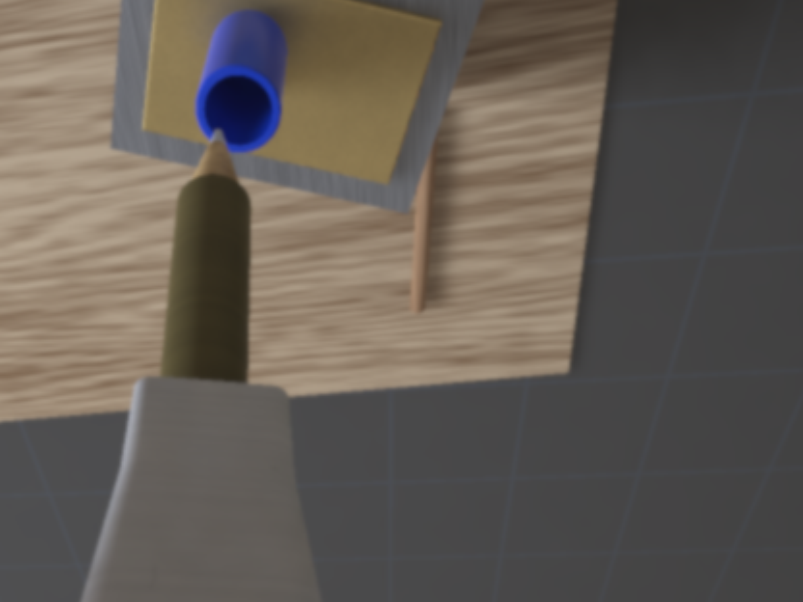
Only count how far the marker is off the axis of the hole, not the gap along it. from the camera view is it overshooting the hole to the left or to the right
to the left
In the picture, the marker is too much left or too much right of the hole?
Too much left
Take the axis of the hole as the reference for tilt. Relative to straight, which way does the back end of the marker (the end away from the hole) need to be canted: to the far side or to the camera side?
Camera side
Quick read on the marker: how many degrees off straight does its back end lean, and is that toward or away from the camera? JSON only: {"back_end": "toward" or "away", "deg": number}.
{"back_end": "away", "deg": 7.8}
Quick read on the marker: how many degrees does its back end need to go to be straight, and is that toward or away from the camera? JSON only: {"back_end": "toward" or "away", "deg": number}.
{"back_end": "toward", "deg": 7.8}
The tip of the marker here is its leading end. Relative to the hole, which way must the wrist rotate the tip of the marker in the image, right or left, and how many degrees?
Right, 4.7 degrees
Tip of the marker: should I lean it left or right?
Right.
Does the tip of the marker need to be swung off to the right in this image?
Yes.
